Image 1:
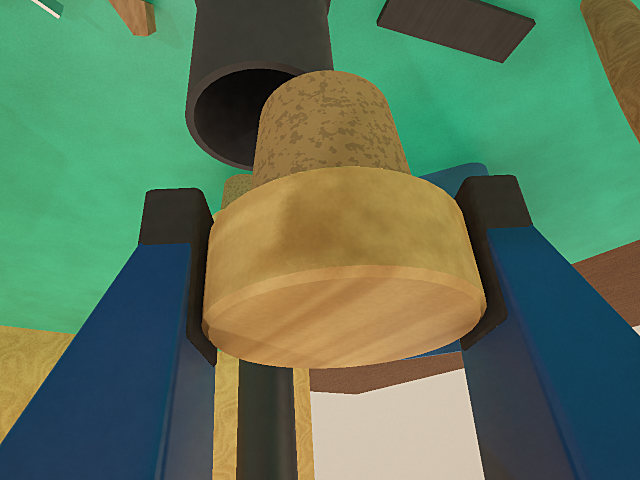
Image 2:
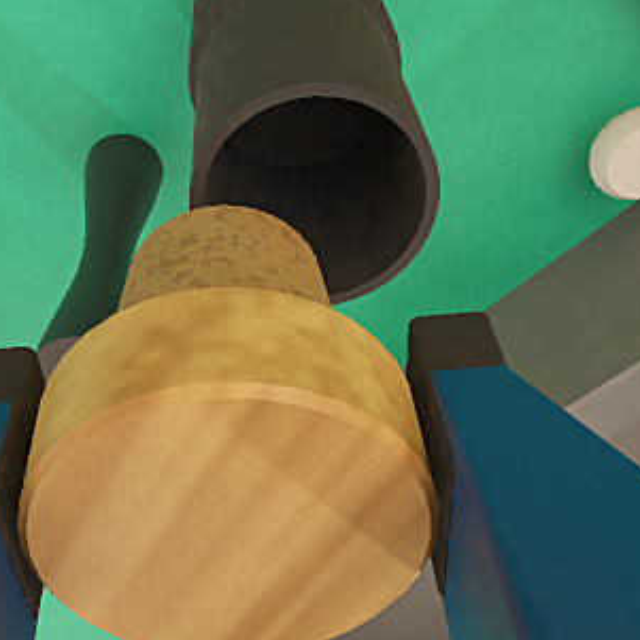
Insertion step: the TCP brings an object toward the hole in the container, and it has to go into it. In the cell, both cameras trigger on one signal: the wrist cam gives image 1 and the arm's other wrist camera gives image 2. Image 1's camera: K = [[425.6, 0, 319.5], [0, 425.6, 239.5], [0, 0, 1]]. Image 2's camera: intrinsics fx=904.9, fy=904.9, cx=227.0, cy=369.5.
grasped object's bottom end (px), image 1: [325, 125]
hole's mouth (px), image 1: [264, 125]
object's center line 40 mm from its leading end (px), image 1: [341, 309]
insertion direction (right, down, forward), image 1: [-0.07, -0.88, 0.48]
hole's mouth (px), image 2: [314, 204]
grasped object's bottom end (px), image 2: [224, 290]
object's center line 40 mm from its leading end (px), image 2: [228, 515]
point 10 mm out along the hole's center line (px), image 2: [319, 241]
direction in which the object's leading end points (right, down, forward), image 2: [-0.01, -0.65, 0.76]
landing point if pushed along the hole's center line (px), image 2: [224, 259]
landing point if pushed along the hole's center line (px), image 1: [322, 97]
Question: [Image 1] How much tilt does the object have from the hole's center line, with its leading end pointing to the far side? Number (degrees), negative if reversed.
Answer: 2
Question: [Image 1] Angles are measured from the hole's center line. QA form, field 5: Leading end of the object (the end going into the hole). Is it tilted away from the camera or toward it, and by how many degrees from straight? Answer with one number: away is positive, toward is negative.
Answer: 2°
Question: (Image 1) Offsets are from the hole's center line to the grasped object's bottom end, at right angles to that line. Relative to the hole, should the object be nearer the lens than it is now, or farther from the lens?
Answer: Farther
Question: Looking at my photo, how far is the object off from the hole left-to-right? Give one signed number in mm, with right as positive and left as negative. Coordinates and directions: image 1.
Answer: +13.2 mm
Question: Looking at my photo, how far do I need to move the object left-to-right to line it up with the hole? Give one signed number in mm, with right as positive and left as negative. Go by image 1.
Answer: -13.2 mm
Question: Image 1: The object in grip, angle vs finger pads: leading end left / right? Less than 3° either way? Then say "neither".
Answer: neither
